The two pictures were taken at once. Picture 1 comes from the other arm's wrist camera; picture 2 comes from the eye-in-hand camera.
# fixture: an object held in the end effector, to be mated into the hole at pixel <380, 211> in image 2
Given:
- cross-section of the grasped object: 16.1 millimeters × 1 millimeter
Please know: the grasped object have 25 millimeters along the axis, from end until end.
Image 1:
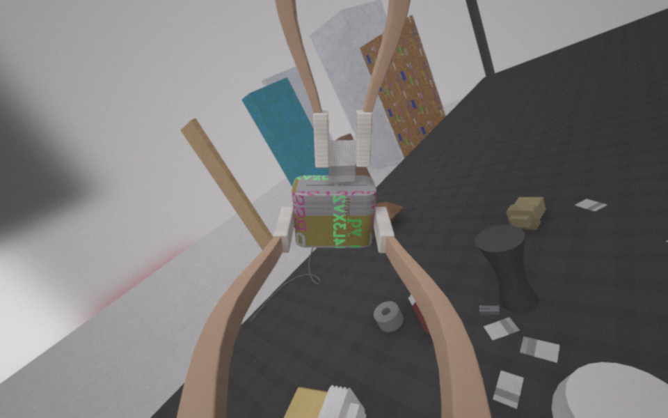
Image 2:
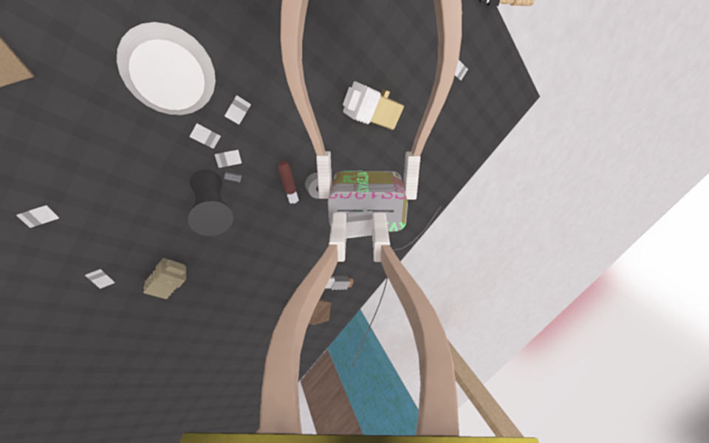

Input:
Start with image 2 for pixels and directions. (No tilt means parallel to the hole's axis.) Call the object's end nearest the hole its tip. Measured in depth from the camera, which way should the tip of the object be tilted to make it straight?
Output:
Away from the camera
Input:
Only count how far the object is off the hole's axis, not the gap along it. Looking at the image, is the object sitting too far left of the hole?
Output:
Yes
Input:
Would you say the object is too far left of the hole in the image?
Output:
Yes
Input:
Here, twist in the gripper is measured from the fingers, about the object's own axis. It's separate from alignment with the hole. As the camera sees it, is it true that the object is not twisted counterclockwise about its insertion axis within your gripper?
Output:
No
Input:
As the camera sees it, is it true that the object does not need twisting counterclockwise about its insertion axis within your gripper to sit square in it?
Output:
Yes
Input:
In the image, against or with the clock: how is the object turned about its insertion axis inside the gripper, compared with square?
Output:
against the clock
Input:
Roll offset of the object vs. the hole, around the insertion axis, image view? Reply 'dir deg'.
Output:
ccw 9
